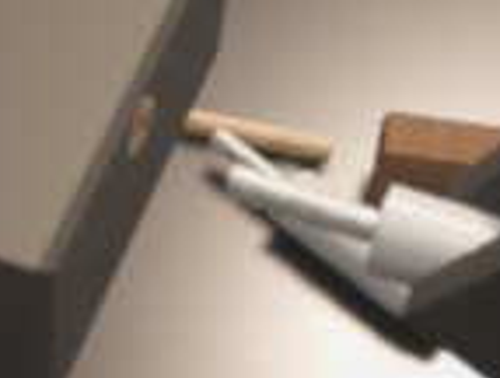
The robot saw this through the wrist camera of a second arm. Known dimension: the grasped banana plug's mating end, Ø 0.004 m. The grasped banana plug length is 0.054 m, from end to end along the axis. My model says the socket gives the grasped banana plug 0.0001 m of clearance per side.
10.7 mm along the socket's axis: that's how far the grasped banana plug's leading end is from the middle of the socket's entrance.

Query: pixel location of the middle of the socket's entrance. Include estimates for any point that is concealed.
(140,125)

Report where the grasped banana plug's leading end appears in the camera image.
(227,179)

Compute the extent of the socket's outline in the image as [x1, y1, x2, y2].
[134, 107, 146, 143]

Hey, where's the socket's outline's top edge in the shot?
(145,107)

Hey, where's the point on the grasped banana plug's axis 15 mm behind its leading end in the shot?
(352,220)

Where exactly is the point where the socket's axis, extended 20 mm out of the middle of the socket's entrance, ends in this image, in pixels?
(310,177)

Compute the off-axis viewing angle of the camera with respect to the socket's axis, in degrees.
79°

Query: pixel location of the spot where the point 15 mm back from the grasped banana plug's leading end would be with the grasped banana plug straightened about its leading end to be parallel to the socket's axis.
(353,218)

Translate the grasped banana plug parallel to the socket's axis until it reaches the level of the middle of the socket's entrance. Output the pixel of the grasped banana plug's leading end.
(140,152)

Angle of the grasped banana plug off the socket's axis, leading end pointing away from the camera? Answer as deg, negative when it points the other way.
1

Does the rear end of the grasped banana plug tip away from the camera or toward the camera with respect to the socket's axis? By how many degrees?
toward, 1°

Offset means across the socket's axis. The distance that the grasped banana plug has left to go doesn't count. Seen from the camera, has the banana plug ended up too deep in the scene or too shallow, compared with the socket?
Too deep

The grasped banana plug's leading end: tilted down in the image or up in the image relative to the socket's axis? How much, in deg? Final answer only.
up, 1°
